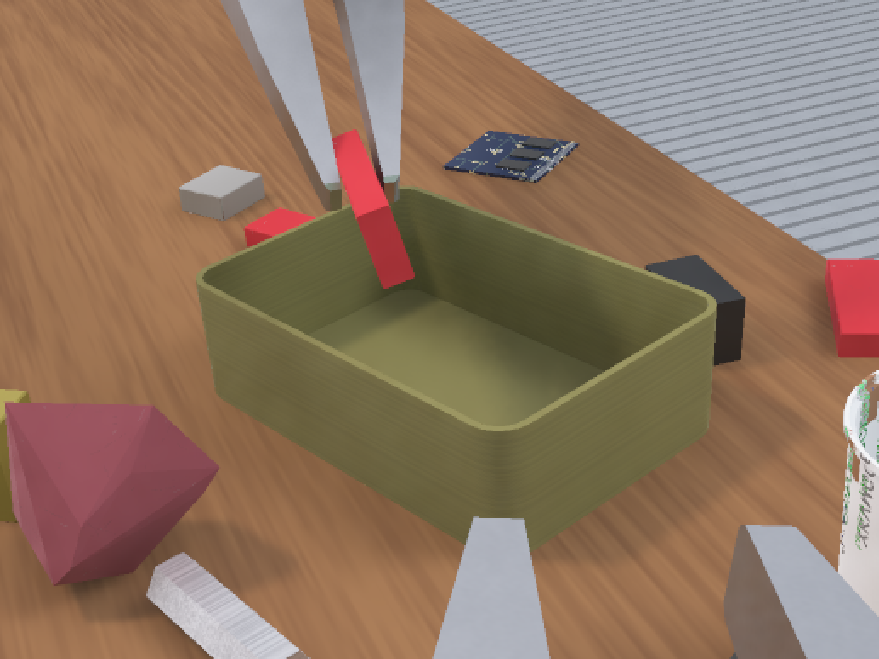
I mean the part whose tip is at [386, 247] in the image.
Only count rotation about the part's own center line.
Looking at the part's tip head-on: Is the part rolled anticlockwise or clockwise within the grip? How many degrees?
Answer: Anticlockwise, 15°

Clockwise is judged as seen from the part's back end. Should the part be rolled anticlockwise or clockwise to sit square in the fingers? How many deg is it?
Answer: Anticlockwise, 15°

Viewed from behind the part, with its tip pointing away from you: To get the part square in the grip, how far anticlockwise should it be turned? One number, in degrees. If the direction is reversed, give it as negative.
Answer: 15

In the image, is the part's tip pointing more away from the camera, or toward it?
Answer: Toward
